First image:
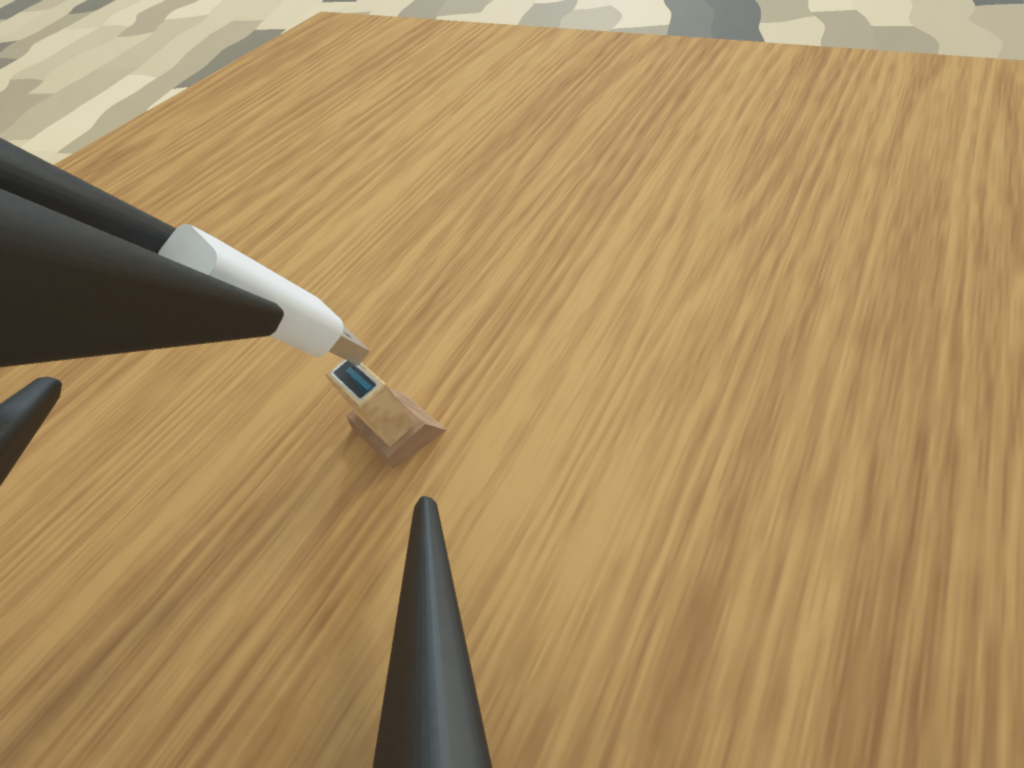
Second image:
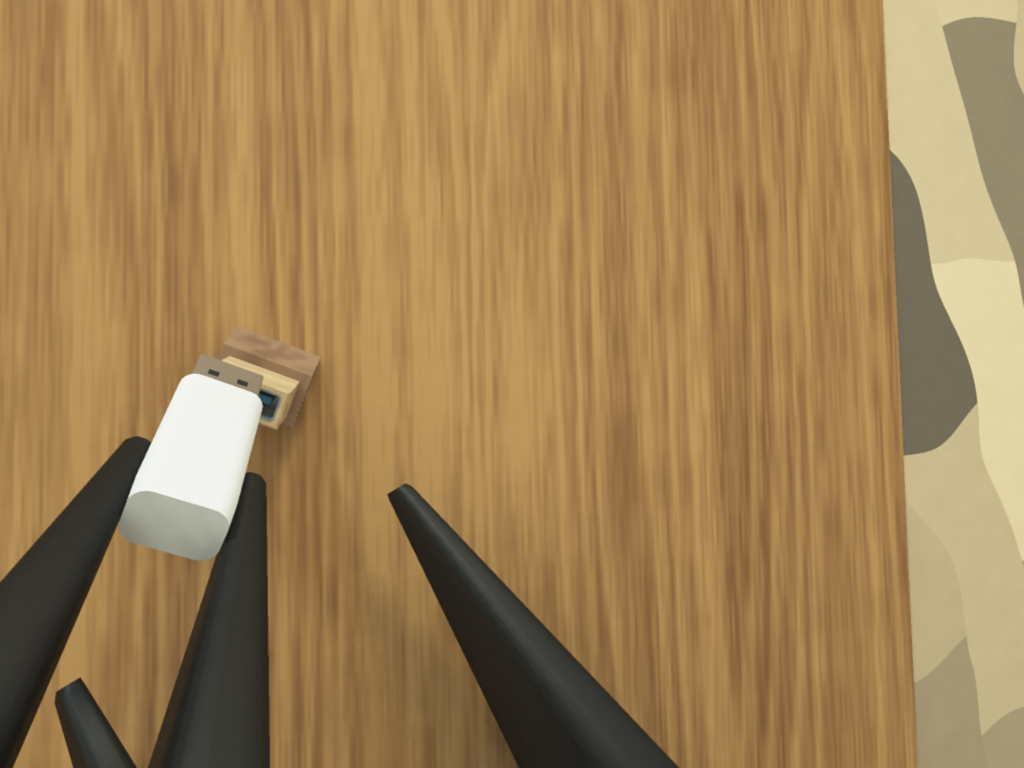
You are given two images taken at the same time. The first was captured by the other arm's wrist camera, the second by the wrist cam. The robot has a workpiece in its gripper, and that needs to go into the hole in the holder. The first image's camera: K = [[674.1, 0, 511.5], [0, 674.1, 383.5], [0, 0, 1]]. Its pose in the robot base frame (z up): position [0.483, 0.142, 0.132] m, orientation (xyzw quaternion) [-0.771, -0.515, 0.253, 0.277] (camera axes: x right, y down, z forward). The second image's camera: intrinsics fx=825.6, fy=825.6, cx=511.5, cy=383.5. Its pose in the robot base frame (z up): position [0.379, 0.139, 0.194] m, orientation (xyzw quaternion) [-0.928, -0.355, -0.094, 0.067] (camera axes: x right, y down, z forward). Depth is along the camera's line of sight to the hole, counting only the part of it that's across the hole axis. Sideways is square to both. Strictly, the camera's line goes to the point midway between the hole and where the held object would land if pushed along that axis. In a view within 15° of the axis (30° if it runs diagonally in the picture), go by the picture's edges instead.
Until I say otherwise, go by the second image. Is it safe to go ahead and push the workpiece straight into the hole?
No. Swing the workpiece's rear end 20 degrees toward the top of the picture, pivoting on its leading end. Roll it 2 degrees anticlockwise, as seen from its rear end. Move the workpiece 2 mm to the right and 5 mm toward the bottom of the picture. Then slide it straight in.
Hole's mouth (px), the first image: (354, 378)
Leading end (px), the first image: (349, 344)
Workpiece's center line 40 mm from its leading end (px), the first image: (217, 275)
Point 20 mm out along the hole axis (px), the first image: (313, 324)
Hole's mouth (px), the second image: (245, 397)
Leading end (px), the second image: (229, 374)
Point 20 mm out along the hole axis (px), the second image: (226, 414)
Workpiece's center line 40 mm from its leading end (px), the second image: (184, 497)
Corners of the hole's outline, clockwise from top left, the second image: (218, 374), (280, 397), (271, 420), (209, 398)
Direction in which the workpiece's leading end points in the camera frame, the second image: [-0.14, -0.46, 0.88]
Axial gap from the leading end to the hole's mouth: 6 mm
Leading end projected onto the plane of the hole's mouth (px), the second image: (234, 370)
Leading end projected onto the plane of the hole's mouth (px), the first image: (360, 359)
